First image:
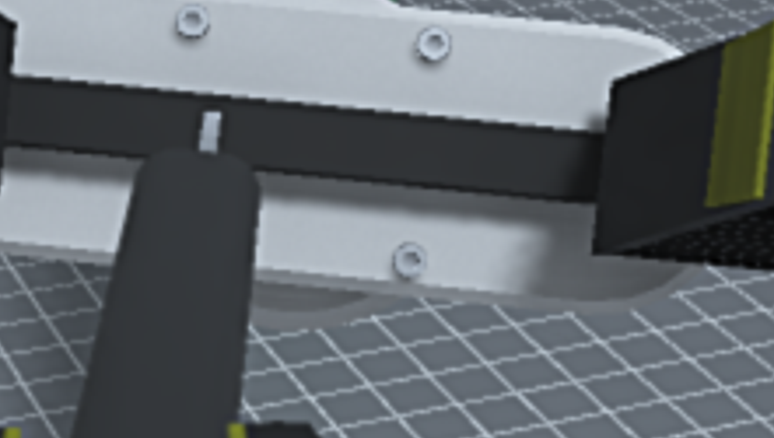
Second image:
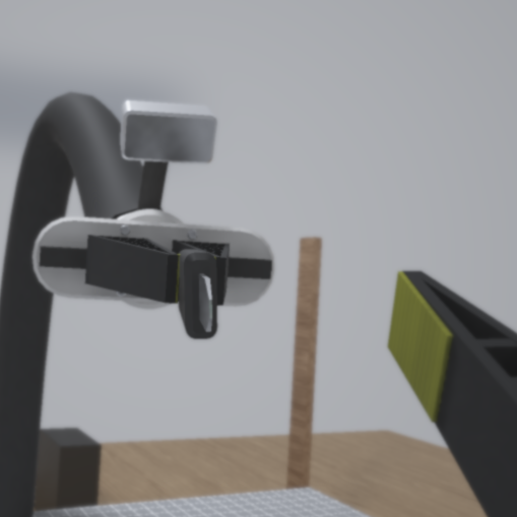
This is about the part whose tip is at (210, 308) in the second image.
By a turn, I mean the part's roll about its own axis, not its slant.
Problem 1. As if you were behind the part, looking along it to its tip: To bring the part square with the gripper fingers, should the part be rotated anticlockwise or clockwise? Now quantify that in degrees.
anticlockwise, 4.8°

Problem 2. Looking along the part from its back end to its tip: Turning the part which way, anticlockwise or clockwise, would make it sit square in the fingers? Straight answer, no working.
anticlockwise

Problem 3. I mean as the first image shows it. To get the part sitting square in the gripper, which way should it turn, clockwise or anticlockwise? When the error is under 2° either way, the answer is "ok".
anticlockwise

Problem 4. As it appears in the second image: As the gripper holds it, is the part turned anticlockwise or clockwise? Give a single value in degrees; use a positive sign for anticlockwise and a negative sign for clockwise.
+4.8
